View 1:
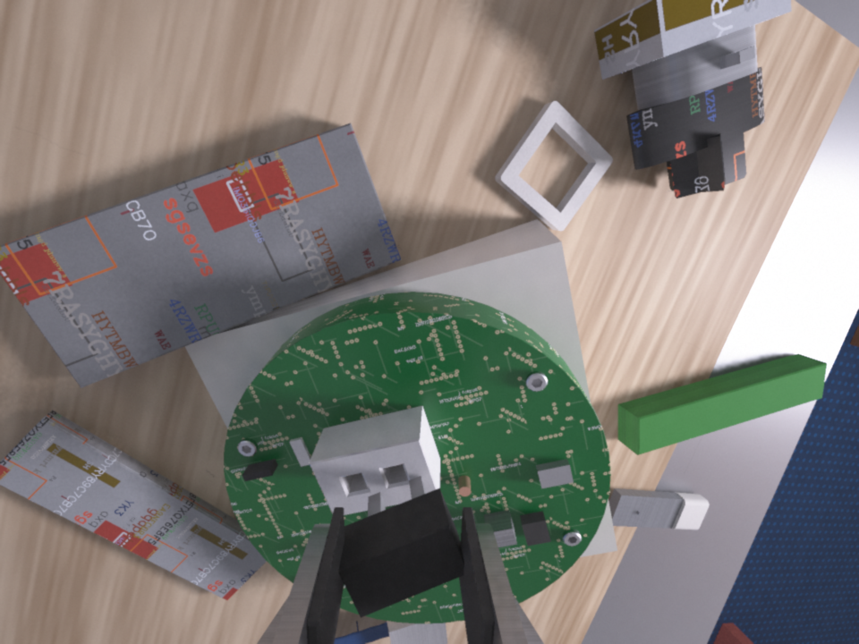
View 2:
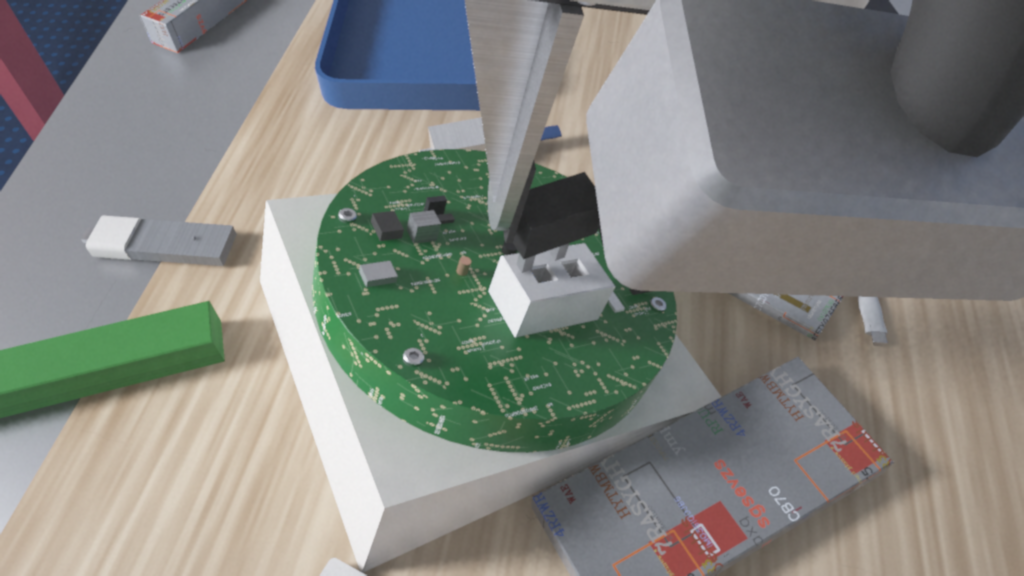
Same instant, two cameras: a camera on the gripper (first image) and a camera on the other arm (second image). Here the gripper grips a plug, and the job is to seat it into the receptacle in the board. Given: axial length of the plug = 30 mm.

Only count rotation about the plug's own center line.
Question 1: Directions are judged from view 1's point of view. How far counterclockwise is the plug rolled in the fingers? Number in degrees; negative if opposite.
+22
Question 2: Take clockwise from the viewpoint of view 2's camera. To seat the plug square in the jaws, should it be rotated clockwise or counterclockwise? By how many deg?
clockwise, 22°
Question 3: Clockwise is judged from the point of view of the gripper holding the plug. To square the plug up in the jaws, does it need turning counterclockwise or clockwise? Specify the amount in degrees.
clockwise, 22°
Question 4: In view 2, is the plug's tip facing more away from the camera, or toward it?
away
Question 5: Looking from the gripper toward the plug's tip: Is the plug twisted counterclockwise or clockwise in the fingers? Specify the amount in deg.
counterclockwise, 22°
